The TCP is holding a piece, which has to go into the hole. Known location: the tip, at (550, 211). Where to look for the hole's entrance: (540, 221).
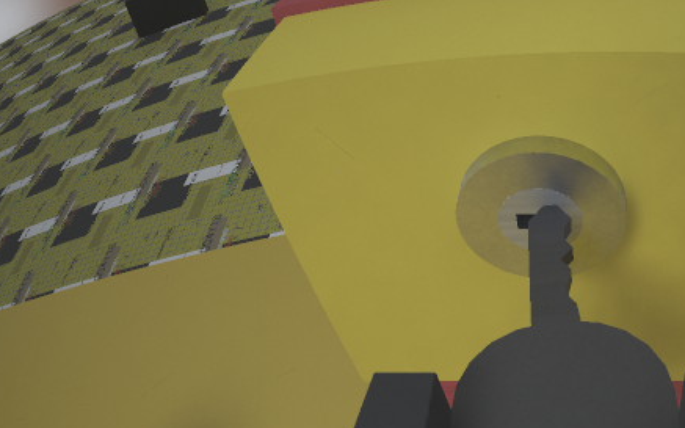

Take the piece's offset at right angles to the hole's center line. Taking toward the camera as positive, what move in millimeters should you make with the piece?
-2 mm

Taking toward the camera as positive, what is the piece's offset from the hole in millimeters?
2 mm

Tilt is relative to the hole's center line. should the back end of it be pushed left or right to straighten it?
left

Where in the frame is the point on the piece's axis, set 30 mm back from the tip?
(562, 394)

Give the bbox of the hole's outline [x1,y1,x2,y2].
[515, 213, 564, 229]

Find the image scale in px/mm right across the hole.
7.0

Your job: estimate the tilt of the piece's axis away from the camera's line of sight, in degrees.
42°

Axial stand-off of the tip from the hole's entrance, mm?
0 mm

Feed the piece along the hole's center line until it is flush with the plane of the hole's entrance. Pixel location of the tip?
(550, 210)

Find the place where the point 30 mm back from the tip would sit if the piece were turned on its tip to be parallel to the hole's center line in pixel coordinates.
(533, 394)

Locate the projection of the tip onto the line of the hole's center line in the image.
(540, 222)
